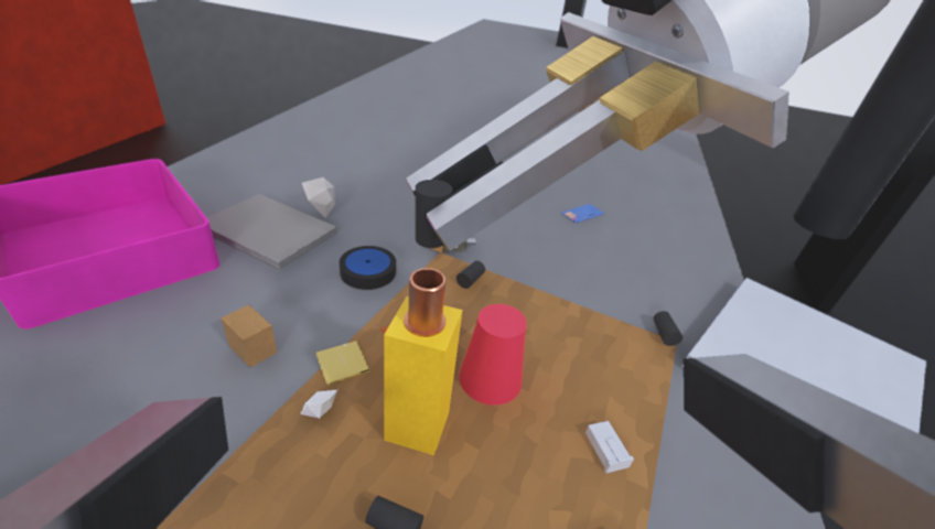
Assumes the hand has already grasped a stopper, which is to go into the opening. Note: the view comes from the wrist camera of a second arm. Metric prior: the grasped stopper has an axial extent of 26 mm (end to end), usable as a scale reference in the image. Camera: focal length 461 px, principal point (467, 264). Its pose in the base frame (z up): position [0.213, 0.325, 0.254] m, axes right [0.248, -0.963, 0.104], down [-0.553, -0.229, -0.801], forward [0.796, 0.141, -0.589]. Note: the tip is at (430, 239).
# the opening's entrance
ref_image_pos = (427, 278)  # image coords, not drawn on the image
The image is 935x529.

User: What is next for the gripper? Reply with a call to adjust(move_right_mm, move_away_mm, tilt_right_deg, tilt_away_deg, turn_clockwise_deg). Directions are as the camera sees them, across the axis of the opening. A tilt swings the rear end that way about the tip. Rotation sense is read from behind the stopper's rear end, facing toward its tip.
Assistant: adjust(0.0, -0.1, 0, 0, 0)

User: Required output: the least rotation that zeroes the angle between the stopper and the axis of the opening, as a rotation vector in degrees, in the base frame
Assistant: [0, 0, 0]

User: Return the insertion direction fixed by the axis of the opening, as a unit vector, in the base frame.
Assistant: [0.00, 0.00, -1.00]
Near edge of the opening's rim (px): (427, 288)
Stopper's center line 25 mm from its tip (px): (433, 189)
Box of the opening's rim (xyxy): [412, 269, 443, 288]
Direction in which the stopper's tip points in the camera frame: [-0.10, 0.80, 0.59]
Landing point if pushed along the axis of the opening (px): (427, 278)
